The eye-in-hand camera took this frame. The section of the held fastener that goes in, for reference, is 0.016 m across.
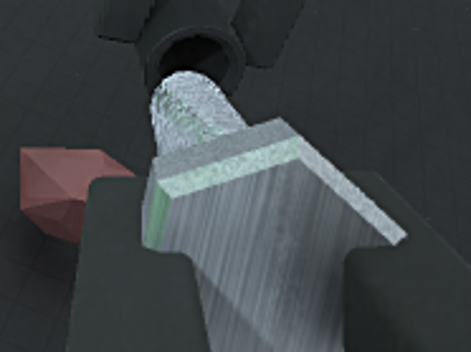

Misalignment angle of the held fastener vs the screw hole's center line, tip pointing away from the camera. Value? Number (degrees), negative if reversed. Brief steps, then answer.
Tip at [186, 106]
50 mm back along its center line: [211, 161]
If it were straight, that would be at [246, 282]
The difference has a component of 101.6 px nearer to the camera
At about 4.57 px/mm, that's 101.6 / 4.57 = 22.2 mm
Its back end leans asin(22.2 / 50) = 26° that way, so its tip points further from the camera
Answer: 26
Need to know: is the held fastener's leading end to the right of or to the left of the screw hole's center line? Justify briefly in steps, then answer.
Tip at [186, 106], screw hole at [195, 71]
Gap along the axis ≈ 10.2 mm
Pushed straight in, it lands at [178, 81]
Its miss has a component of 19.7 px to the left
Scale that way ≈ 4.44 px/mm
Offset = 19.7 / 4.44 = 4.4 mm
Answer: Left
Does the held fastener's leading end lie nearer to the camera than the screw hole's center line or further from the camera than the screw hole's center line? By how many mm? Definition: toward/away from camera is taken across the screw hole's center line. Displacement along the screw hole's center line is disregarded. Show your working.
Tip at [186, 106], screw hole at [195, 71]
Gap along the axis ≈ 10.2 mm
Pushed straight in, it lands at [178, 81]
Its miss has a component of 3.6 px further from the camera
Scale that way ≈ 3.64 px/mm
Offset = 3.6 / 3.64 = 1.0 mm
Answer: 1.0 mm further
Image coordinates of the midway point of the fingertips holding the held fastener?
[233, 212]
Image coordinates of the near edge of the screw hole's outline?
[185, 42]
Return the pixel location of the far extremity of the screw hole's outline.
[205, 98]
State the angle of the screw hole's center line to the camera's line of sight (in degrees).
35
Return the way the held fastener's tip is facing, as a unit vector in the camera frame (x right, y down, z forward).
[-0.03, -0.06, 1.00]
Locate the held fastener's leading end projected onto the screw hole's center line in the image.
[205, 96]
